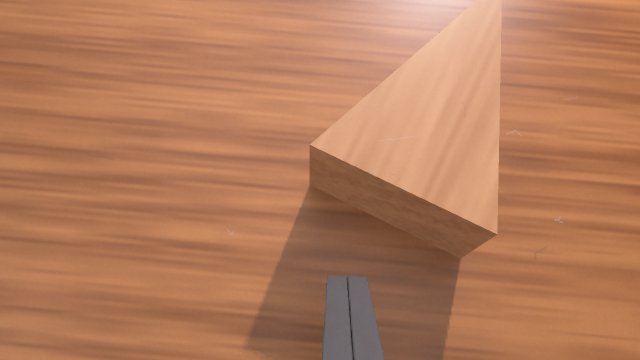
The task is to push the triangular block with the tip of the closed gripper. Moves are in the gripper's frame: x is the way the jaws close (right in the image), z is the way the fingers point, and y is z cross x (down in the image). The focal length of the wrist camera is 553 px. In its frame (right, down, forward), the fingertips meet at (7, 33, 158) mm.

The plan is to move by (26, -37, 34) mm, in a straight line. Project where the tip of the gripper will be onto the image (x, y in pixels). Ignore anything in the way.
(429, 133)

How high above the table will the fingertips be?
33 mm

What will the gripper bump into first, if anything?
The triangular block
